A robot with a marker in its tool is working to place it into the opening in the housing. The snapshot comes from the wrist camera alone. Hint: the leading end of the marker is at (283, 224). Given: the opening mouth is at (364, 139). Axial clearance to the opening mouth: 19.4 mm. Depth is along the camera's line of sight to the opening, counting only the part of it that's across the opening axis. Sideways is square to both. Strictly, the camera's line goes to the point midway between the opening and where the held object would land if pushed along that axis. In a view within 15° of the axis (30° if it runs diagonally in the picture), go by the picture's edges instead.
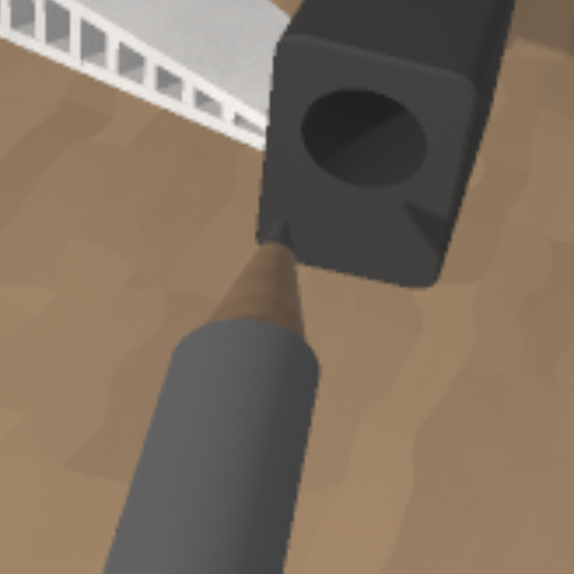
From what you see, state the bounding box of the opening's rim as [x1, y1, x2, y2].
[301, 89, 427, 187]

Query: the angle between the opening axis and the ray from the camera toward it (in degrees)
40

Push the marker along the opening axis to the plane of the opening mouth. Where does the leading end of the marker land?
(331, 124)

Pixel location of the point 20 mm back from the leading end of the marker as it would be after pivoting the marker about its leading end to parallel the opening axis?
(219, 354)

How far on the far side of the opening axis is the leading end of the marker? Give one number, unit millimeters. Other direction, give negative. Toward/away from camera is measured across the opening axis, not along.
-0.3

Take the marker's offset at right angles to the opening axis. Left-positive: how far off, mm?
4.5 mm
